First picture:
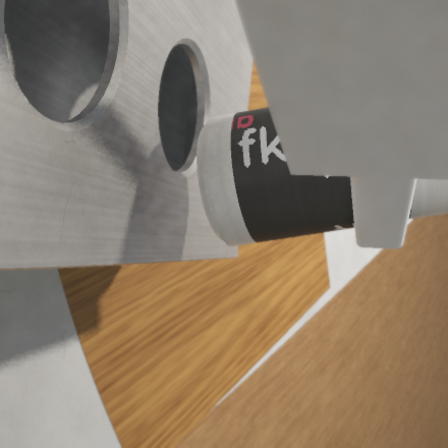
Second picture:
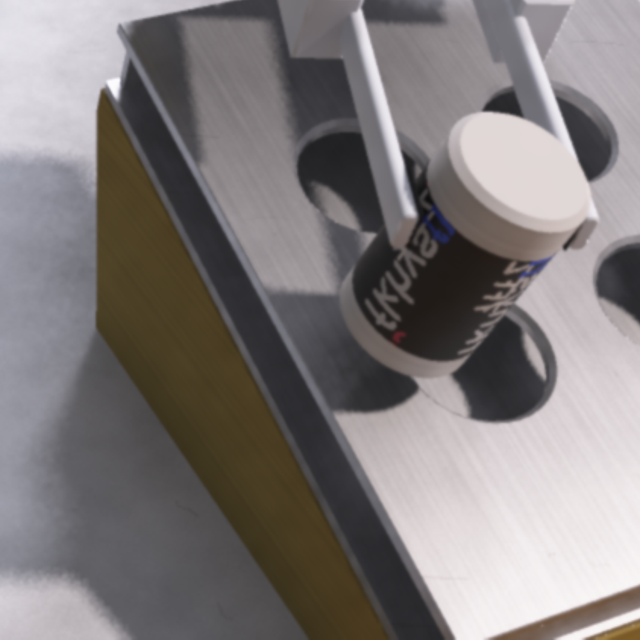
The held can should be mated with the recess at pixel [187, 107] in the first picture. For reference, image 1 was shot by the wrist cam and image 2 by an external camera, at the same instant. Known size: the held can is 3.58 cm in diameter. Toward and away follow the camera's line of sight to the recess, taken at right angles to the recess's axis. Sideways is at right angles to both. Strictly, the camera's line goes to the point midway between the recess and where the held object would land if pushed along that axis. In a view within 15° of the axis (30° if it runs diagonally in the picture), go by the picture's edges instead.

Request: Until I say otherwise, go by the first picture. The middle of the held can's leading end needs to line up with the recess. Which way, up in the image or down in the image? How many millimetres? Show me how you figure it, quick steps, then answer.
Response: Leading end at [215, 183], recess at [187, 107]
Gap along the axis ≈ 13.9 mm
Pushed straight in, it lands at [170, 181]
Its miss has a component of 73.9 px down in the image
Scale that way ≈ 3.41 px/mm
Offset = 73.9 / 3.41 = 21.7 mm
Final answer: 21.7 mm up
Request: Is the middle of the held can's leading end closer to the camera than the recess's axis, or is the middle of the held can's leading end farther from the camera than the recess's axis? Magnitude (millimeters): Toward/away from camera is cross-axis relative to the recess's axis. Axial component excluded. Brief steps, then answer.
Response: The first picture: leading end at [215, 183], recess at [187, 107]
The second picture: leading end at [401, 323], recess at [477, 352]
Let g be the gap along the axis, d the offset away from the first picture's camera, and s the offset downward in the first picture
s ≈ 21.7 mm
In the first picture it looks 7.7 mm out along the axis: 0.93 g + 0.38 d - 0.03 s = 7.7
In the second picture it looks -19.7 mm across the axis (right is positive): 0.91 d - 0.41 s = -19.7
Solving: g = 13.8 mm, d = -11.9 mm
Final answer: 11.9 mm closer
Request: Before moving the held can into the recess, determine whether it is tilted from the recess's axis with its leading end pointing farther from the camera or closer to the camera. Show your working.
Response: If it were straight, the held can would be seen about 71° from end-on
It's seen about 75° from end-on
Its rear end leans 75 - 71 = 4° farther from the camera, so its leading end points closer to the camera
Final answer: Closer
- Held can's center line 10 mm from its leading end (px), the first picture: [250, 177]
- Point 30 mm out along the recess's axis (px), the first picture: [282, 107]
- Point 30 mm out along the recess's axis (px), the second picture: [513, 287]
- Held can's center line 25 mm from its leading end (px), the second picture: [446, 264]
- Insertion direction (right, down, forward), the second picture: [-0.10, 0.66, 0.74]
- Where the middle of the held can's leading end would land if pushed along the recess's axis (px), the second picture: [386, 352]
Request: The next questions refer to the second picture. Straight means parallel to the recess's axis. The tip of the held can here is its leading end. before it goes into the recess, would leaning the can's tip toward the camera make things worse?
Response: yes
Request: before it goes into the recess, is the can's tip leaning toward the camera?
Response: yes
